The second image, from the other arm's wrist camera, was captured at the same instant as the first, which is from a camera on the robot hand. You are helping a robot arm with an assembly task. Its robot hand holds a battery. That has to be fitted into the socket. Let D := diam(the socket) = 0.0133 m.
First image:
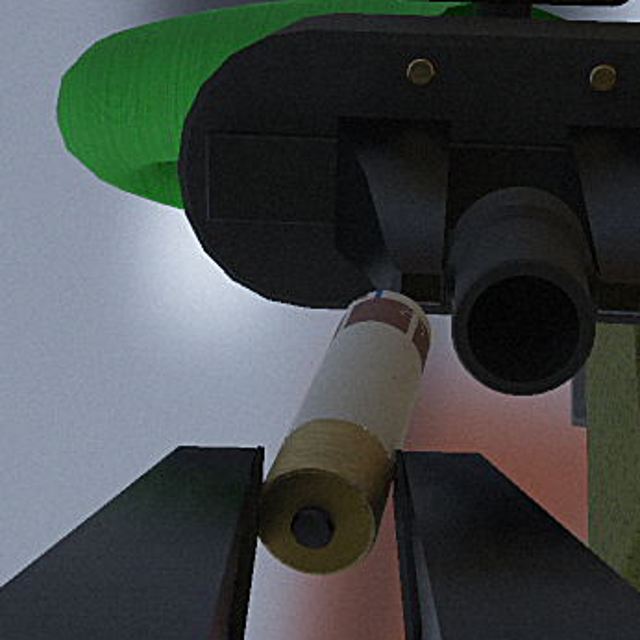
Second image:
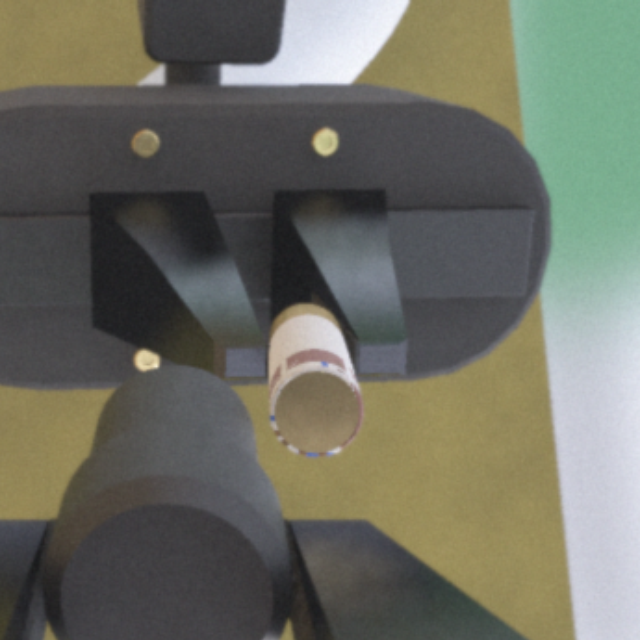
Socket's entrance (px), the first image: (523, 329)
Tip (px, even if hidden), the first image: (385, 333)
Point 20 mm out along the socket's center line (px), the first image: (527, 386)
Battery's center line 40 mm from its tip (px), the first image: (323, 500)
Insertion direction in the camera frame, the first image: [0.11, -0.35, 0.93]
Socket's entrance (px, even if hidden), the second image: (174, 441)
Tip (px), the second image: (316, 412)
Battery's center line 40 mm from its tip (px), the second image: (305, 344)
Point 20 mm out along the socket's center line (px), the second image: (177, 387)
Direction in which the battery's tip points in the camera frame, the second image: [-0.07, 0.31, -0.95]
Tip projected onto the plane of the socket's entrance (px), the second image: (322, 434)
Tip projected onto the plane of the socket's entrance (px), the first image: (390, 314)

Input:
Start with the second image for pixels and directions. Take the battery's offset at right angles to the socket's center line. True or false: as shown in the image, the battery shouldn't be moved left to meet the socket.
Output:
False

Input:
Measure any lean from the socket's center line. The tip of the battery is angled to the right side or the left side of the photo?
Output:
It is angled to the left side.

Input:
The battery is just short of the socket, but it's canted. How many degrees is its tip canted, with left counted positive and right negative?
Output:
+2.5°

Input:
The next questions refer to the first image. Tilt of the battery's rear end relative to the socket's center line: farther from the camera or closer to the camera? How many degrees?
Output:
Farther, 4.0°
